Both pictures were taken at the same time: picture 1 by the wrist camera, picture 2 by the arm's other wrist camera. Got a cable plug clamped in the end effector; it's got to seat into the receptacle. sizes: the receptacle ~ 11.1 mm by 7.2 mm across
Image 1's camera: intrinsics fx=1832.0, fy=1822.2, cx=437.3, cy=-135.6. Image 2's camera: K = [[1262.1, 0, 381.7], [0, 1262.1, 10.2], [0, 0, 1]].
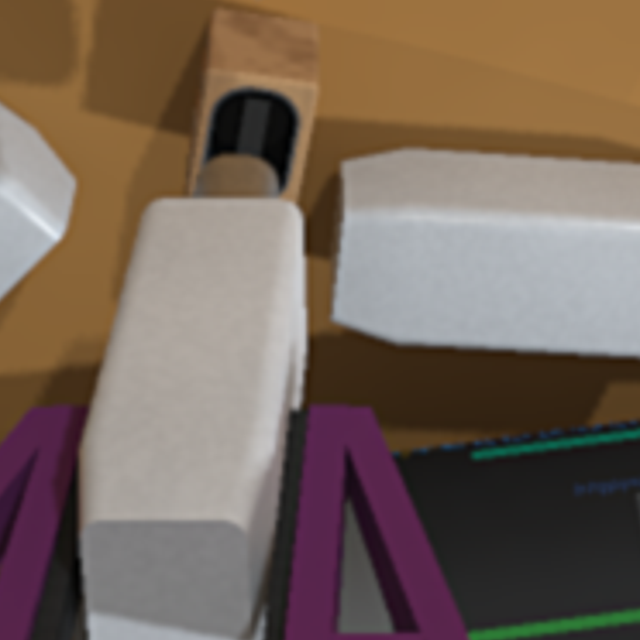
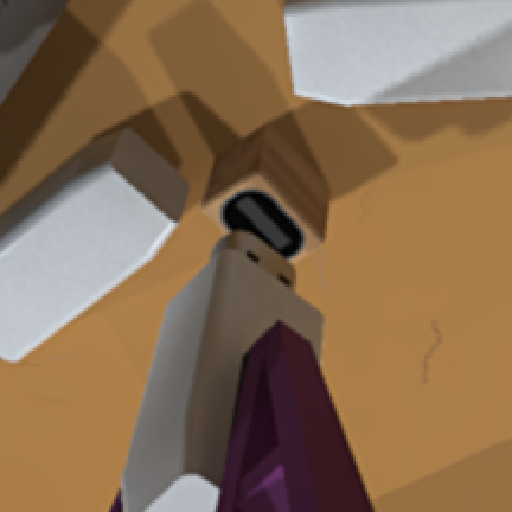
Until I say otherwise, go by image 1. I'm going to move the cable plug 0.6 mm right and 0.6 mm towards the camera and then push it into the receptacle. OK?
No. Swing the cable plug's back end 4° right, pivoting on its tip. Twist it 11° clockwise, as seen from its back end. Then make that move, and push it straight in.
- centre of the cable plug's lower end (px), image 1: [238, 210]
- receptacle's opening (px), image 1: [250, 147]
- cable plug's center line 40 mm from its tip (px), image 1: [172, 573]
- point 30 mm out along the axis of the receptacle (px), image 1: [237, 365]
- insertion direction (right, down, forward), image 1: [-0.07, -0.37, 0.93]
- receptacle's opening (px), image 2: [262, 226]
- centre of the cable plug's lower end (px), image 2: [253, 265]
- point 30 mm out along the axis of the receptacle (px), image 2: [227, 396]
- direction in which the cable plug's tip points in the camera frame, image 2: [0.00, -0.38, 0.92]
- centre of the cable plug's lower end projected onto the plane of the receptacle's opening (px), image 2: [262, 220]
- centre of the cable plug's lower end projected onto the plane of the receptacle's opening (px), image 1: [242, 153]
